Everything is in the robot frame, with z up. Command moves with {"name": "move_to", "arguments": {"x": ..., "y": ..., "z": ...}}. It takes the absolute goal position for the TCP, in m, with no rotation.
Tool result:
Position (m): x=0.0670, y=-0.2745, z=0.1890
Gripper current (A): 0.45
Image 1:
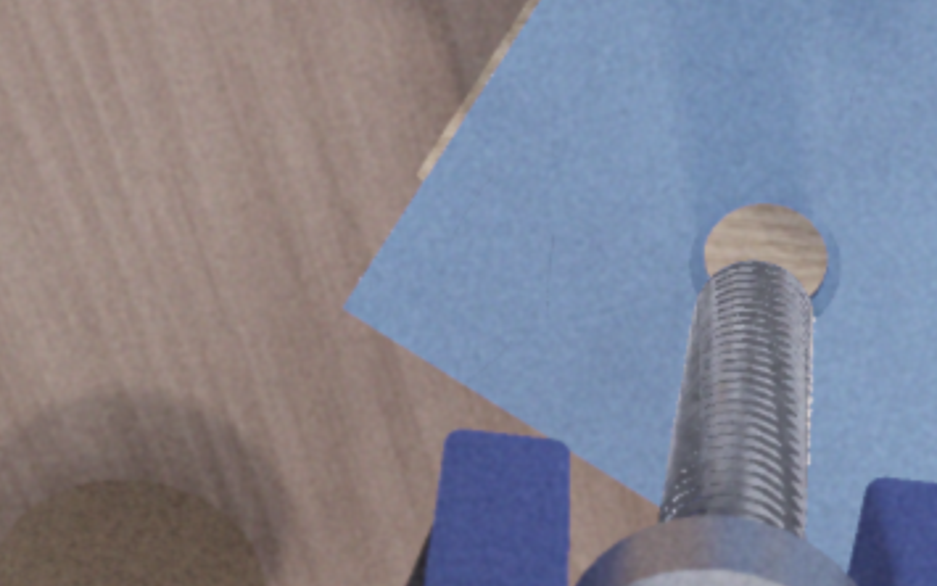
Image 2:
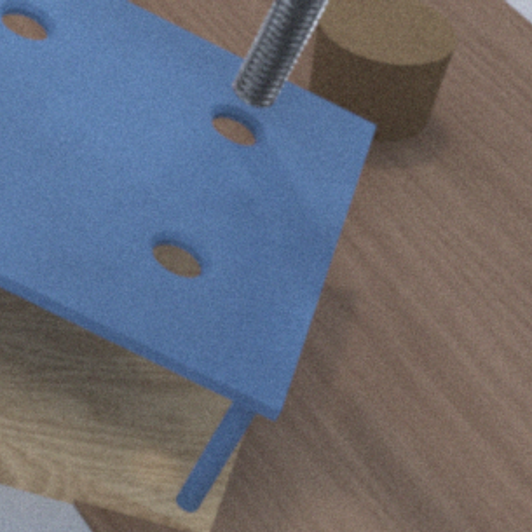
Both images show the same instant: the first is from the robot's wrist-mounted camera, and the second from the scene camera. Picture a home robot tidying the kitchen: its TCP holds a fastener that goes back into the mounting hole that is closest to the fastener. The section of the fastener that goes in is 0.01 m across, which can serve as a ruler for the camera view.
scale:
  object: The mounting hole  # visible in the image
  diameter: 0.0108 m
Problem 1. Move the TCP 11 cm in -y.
{"name": "move_to", "arguments": {"x": 0.0670, "y": -0.3845, "z": 0.1890}}
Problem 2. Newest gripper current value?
0.45 A
